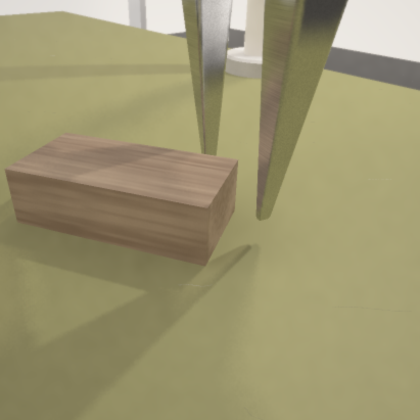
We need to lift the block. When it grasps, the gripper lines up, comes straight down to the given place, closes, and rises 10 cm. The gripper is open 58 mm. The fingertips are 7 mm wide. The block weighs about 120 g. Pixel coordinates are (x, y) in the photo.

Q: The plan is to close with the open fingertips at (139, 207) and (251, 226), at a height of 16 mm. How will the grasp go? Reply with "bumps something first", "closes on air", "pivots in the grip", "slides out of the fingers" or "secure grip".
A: bumps something first
